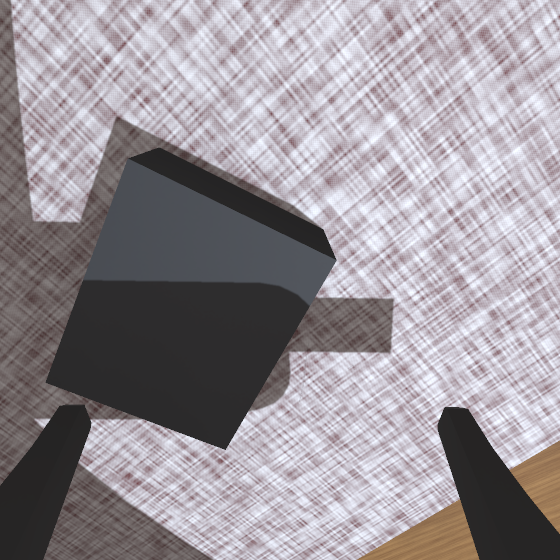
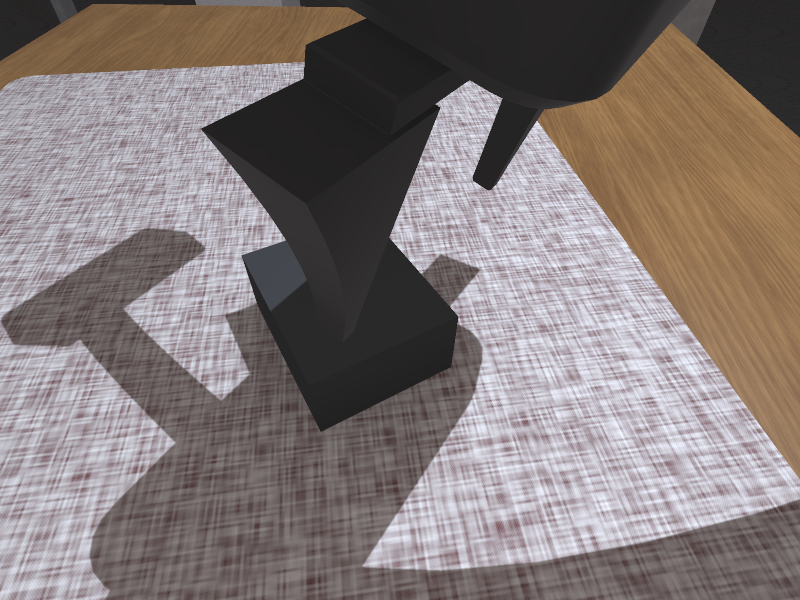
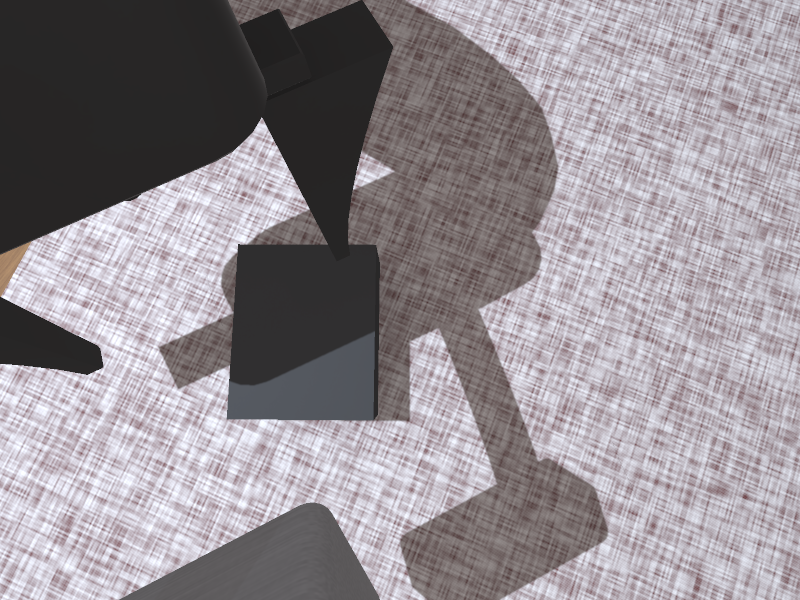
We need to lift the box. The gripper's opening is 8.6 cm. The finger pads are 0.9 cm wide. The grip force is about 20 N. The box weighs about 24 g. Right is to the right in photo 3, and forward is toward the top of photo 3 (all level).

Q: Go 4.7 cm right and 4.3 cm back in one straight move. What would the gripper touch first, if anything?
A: Nothing
